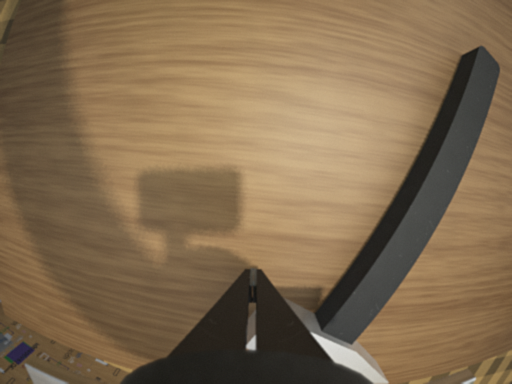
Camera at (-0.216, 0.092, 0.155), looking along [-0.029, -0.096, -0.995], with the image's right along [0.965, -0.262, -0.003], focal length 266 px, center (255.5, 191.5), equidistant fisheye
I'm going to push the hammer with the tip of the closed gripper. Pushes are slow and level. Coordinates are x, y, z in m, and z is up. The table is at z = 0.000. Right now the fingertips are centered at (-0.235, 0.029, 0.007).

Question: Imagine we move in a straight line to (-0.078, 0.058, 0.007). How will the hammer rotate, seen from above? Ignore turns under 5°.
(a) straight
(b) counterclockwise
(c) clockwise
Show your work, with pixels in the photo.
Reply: The push goes from (253, 276) to (460, 166).
In the photo, it goes mostly right.
The center of mass is at (331, 328). Projected to the push's height, it's at (328, 323).
The push's line passes above the center of mass.
Pushing right, above the center of mass, turns it clockwise.
Answer: c
